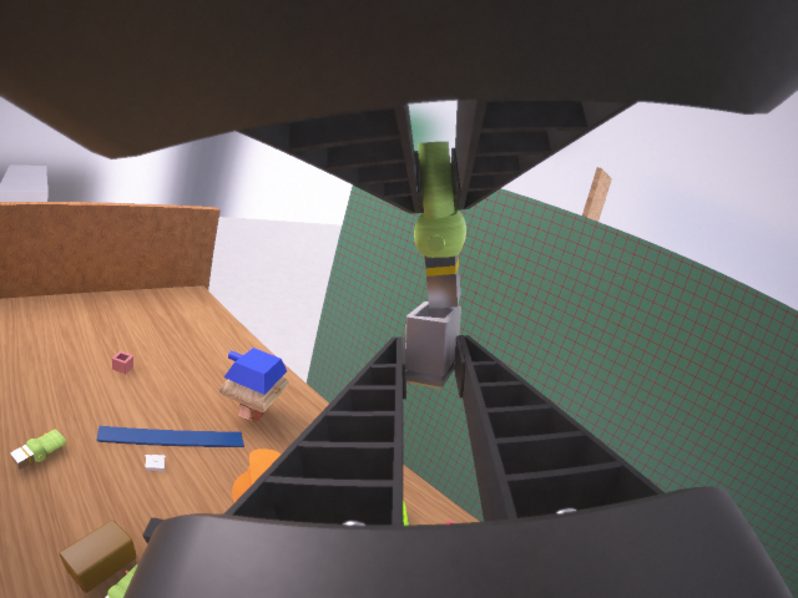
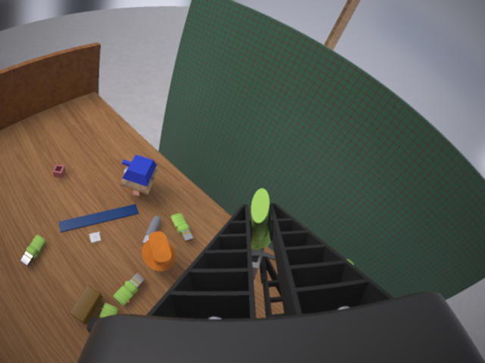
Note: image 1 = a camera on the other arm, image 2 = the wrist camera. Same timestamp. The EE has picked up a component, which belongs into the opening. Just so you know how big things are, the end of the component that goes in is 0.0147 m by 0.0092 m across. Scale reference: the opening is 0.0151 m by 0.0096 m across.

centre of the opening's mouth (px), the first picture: (435, 311)
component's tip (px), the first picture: (445, 301)
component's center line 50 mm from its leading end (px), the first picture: (434, 151)
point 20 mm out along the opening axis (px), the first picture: (438, 251)
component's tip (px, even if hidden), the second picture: (257, 247)
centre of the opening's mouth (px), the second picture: (252, 253)
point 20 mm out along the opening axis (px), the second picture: (256, 239)
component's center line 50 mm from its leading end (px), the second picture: (260, 207)
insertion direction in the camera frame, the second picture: [-0.09, 0.69, 0.72]
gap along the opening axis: 2.4 mm
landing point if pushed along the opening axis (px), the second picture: (257, 248)
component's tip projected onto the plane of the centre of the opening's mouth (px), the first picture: (445, 308)
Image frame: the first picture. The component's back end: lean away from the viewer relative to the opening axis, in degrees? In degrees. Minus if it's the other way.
-5
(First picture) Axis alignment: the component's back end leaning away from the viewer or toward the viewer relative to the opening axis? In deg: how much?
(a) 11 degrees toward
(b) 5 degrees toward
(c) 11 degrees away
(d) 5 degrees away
b
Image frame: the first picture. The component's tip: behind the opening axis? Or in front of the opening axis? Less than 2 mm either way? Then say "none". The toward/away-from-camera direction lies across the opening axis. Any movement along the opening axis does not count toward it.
behind
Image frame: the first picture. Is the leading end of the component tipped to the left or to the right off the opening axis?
right
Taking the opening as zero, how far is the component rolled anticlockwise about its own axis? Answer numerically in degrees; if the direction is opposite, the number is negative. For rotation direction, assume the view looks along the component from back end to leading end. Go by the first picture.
8
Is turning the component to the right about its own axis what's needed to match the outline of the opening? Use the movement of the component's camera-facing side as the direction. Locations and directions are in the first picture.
no
